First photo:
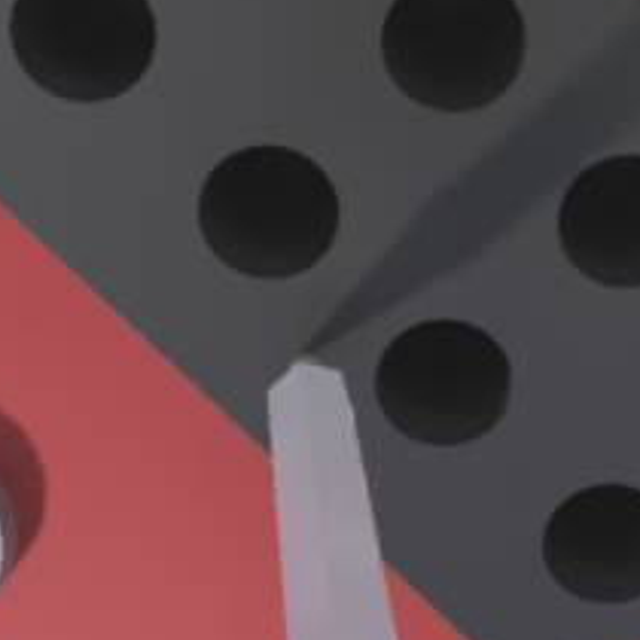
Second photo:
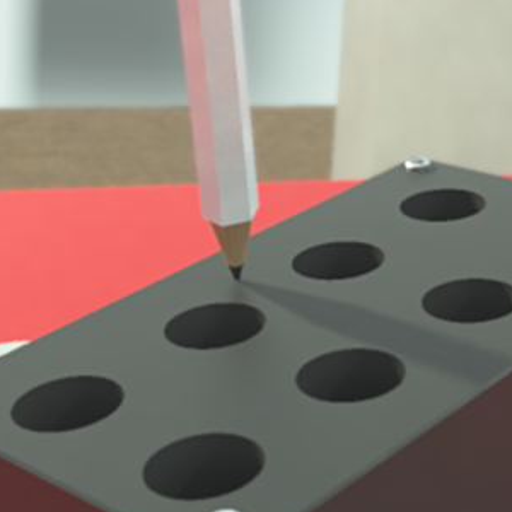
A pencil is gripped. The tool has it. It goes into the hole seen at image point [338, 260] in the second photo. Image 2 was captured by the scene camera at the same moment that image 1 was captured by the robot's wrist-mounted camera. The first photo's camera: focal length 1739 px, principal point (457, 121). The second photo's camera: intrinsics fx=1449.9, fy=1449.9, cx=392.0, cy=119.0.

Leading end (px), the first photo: (303, 355)
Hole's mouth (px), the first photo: (268, 212)
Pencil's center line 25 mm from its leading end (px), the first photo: (316, 447)
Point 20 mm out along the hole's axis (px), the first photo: (249, 274)
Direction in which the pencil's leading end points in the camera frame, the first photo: [-0.14, -0.25, 0.96]
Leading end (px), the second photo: (237, 278)
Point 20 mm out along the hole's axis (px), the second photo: (328, 153)
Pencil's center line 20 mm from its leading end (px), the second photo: (226, 176)
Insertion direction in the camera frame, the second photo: [0.07, 0.94, 0.32]
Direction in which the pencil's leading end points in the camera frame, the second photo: [0.04, 0.90, 0.44]
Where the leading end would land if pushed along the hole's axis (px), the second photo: (237, 279)
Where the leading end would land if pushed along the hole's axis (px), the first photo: (303, 354)
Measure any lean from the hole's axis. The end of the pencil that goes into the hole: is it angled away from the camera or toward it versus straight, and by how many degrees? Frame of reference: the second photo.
Away from the camera, 8°
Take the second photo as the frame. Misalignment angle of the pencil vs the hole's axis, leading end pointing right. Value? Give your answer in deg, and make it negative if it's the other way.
-1
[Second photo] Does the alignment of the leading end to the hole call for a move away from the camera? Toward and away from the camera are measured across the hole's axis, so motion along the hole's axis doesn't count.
Yes
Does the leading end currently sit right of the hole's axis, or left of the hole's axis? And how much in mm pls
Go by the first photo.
8 mm right
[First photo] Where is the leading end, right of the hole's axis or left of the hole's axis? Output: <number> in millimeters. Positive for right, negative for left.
+8
